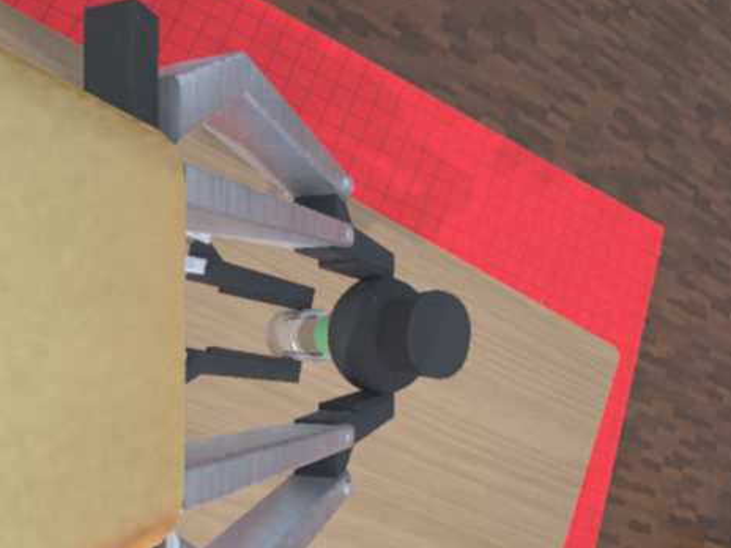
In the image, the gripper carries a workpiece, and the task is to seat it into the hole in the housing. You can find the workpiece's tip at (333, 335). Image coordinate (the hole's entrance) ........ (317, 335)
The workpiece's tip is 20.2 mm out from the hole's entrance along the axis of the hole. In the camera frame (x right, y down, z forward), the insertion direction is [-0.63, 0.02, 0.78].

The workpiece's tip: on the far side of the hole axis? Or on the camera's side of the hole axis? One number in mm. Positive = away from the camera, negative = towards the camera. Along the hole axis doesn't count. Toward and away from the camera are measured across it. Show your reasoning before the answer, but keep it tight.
Tip at (333, 335), hole at (317, 335)
Gap along the axis ≈ 20.2 mm
Pushed straight in, it lands at (311, 335)
Its miss has a component of 5.5 px towards the camera
Scale that way ≈ 1.88 px/mm
Offset = 5.5 / 1.88 = 2.9 mm
Answer: -2.9

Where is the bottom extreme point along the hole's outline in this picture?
(317, 356)

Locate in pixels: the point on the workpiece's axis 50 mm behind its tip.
(401, 334)
